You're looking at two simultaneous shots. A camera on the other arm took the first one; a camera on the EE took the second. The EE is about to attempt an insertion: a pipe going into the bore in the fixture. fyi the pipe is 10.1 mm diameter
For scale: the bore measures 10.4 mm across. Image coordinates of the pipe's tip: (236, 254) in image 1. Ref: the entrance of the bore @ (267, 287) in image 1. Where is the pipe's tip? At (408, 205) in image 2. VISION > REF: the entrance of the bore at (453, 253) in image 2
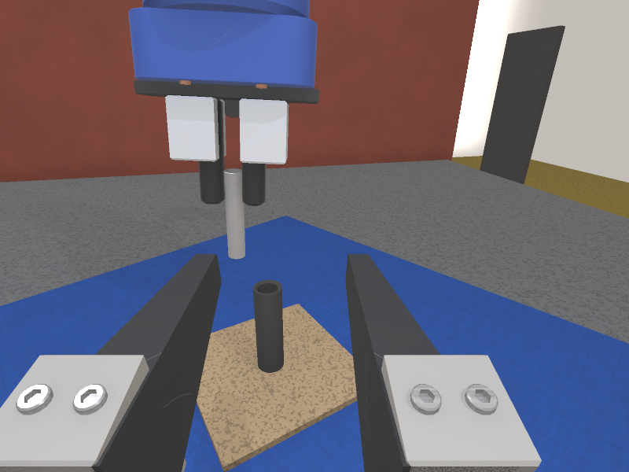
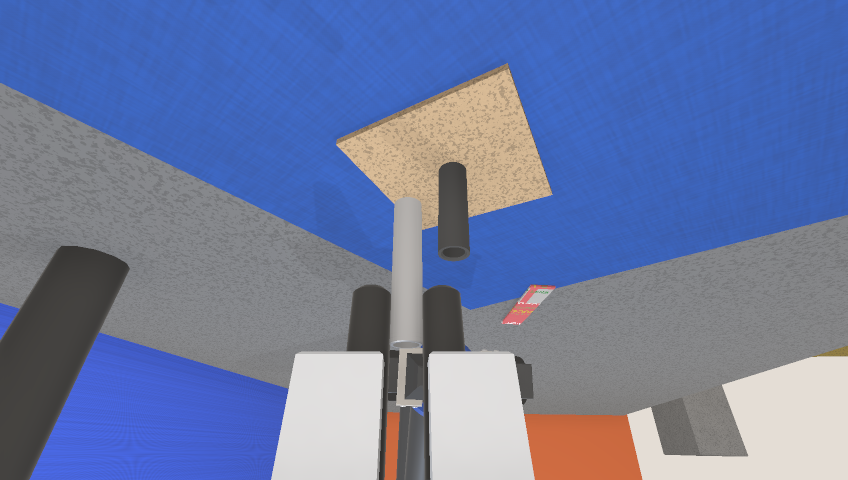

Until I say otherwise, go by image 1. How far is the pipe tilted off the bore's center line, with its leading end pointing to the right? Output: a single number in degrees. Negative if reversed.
-2
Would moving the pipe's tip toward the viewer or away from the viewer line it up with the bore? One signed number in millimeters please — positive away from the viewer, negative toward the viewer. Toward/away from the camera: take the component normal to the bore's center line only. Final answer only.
-38.9
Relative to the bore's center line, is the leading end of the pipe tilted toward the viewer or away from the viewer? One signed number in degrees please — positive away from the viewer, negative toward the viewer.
2
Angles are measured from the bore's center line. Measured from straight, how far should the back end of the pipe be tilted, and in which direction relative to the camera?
2°, away from the camera
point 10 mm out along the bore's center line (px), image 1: (266, 269)
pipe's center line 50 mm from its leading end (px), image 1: (233, 172)
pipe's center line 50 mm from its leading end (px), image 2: (406, 341)
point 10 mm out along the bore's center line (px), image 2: (454, 273)
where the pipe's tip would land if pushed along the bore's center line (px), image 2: (408, 204)
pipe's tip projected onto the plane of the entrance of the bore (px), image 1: (237, 255)
